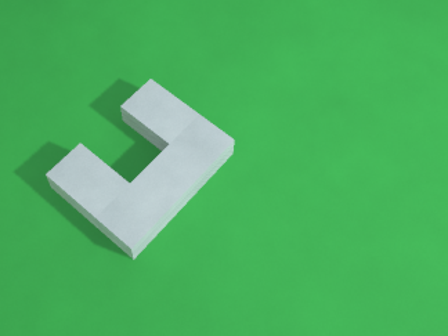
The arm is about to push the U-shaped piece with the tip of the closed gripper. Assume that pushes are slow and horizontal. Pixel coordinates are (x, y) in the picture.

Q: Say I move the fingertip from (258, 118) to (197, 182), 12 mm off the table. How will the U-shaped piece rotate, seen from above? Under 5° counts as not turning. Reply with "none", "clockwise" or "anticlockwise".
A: clockwise
